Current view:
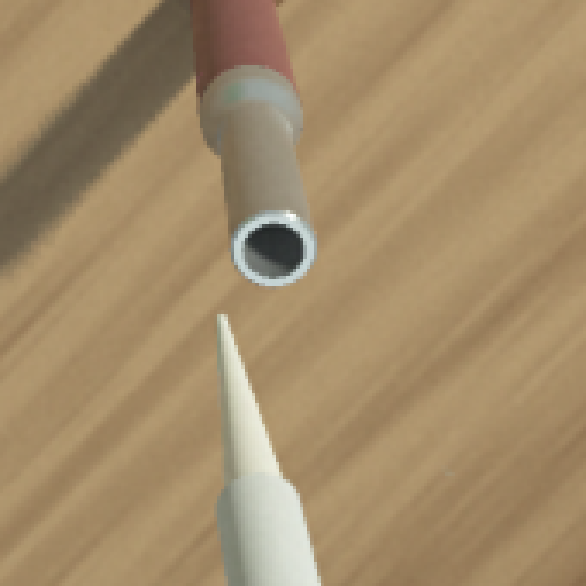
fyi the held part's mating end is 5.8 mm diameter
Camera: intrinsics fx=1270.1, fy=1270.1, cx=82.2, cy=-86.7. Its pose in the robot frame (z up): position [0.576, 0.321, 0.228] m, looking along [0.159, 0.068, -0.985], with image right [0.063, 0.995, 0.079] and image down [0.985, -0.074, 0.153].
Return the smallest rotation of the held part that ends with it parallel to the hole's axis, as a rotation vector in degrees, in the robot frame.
[4, 0, 0]

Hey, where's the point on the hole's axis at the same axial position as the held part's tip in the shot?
[279, 281]

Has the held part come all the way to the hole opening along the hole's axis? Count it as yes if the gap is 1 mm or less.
No

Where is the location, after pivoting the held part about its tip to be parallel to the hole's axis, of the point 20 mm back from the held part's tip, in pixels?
[230, 438]

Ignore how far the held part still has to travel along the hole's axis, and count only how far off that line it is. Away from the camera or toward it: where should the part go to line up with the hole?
Toward it

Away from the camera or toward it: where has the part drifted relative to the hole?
Away from it

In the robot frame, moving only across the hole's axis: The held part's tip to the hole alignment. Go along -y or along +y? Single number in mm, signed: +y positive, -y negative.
6.5

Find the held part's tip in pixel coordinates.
[220, 318]

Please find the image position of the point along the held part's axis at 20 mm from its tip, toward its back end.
[243, 437]

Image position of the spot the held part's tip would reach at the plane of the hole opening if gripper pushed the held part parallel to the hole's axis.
[217, 286]

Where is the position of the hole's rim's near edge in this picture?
[270, 222]

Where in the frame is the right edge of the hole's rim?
[305, 247]

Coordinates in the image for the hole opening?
[273, 250]

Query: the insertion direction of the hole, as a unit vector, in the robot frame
[-0.12, 0.14, -0.98]

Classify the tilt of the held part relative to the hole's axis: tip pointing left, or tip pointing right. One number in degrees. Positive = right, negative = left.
-3.6

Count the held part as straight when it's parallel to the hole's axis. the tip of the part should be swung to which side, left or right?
right

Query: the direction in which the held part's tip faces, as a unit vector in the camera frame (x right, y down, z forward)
[-0.01, -0.27, 0.96]

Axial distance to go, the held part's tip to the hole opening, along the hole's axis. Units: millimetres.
6.4 mm
